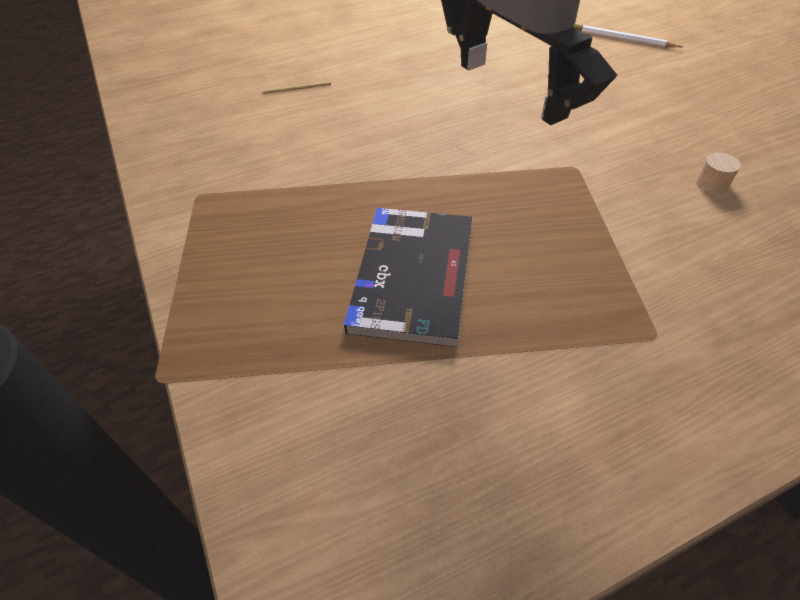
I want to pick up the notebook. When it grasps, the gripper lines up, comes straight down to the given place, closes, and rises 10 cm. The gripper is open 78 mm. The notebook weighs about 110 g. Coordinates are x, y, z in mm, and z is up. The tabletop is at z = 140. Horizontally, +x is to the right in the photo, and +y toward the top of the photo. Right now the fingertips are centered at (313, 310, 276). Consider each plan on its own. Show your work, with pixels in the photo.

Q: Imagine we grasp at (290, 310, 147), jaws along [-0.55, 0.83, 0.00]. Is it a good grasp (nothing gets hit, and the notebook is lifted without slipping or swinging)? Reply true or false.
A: Open fingertips: (439, 202) and (493, 251)
Their height above the table: 7 mm
Way in: clear.
The fingers overlap it by 5 mm from their tips.
They meet a corner or a slope.
That's too steep for friction to hold.
Answer: false

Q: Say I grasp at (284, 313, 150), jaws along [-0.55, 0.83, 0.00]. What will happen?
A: Open fingertips: (433, 197) and (487, 246)
Their height above the table: 10 mm
Way in: clear.
The fingers overlap it by 2 mm from their tips.
They meet a corner or a slope.
That's too steep for friction to hold.
Answer: It slips out as the fingers close.

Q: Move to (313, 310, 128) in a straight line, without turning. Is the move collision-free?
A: Path of the gripper's tip: (511, 90) to (489, 239)
Height above the table: 136 mm to -12 mm
After 137 mm, a finger hits the table at (514, 261).
Answer: No
